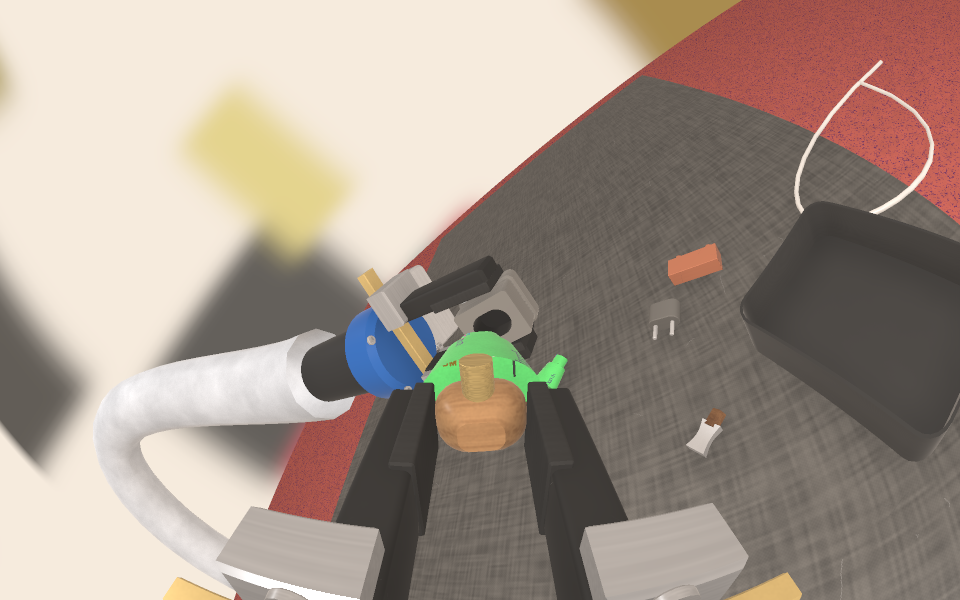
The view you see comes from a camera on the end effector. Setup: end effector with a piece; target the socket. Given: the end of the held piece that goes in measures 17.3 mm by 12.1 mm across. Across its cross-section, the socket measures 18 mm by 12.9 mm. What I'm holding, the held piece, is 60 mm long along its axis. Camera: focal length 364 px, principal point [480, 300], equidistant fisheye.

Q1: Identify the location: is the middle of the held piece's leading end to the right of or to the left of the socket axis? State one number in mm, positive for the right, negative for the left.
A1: -1.3
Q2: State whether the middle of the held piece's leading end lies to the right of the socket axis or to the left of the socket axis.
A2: Left
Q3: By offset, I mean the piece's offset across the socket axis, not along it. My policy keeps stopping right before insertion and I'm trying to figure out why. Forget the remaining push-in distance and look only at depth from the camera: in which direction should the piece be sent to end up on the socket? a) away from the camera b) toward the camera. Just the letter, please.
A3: a
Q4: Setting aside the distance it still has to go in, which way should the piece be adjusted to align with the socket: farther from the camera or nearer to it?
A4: Farther
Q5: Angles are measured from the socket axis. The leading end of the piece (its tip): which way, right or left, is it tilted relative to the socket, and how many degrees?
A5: Left, 8°
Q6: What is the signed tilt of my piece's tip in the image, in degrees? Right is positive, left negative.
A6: -8°
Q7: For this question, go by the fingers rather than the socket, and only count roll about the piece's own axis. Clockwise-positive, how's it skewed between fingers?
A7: -4°
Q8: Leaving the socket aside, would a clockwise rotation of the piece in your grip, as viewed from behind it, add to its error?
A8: No
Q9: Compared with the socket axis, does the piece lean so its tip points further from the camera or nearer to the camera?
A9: Further
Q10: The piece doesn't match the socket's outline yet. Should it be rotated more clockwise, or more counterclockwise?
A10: It should be rotated more counterclockwise.
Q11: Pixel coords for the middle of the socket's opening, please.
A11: [492, 325]
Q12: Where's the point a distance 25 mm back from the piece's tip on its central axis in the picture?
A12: [480, 373]
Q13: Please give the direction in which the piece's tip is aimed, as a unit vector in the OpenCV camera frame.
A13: [0.00, -0.25, 0.97]
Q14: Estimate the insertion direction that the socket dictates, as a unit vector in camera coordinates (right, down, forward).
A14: [0.21, -0.41, 0.89]
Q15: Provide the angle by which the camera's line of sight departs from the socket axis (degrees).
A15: 30
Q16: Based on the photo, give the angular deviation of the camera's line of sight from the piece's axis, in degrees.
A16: 21
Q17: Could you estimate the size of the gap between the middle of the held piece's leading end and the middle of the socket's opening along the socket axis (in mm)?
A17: 19.8
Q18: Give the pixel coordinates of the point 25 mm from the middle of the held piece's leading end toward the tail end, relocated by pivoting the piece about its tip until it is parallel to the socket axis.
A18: [464, 384]
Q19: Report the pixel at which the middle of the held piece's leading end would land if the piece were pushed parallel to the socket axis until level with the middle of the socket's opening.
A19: [490, 322]
